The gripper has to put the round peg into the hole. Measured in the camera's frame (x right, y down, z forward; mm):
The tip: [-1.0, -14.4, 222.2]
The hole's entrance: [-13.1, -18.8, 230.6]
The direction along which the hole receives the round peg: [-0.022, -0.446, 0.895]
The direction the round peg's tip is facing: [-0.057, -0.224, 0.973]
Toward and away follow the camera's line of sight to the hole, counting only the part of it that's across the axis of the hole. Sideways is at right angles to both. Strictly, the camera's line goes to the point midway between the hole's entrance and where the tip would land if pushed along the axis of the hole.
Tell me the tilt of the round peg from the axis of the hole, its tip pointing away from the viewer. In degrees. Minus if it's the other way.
13.6
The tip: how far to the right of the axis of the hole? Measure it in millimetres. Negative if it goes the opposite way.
11.9
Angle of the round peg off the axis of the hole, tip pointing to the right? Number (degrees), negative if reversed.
-1.7
